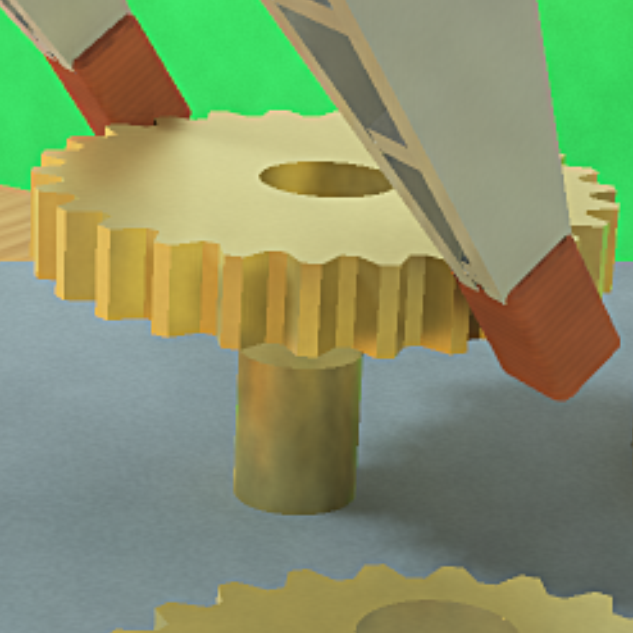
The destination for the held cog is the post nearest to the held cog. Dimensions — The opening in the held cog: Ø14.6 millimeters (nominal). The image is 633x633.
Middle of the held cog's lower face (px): [324, 262]
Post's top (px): [301, 348]
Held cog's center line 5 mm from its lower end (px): [326, 217]
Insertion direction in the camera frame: [-0.07, 0.95, 0.29]
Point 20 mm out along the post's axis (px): [310, 170]
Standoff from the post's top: 10.6 mm
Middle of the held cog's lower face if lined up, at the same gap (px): [305, 254]
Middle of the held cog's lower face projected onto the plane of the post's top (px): [319, 356]
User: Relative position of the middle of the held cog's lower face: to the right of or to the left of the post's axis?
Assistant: Right
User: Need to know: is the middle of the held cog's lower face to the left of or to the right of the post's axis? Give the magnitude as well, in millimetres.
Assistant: 2.0 mm right
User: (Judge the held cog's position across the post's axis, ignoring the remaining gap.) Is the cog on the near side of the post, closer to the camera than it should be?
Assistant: Yes
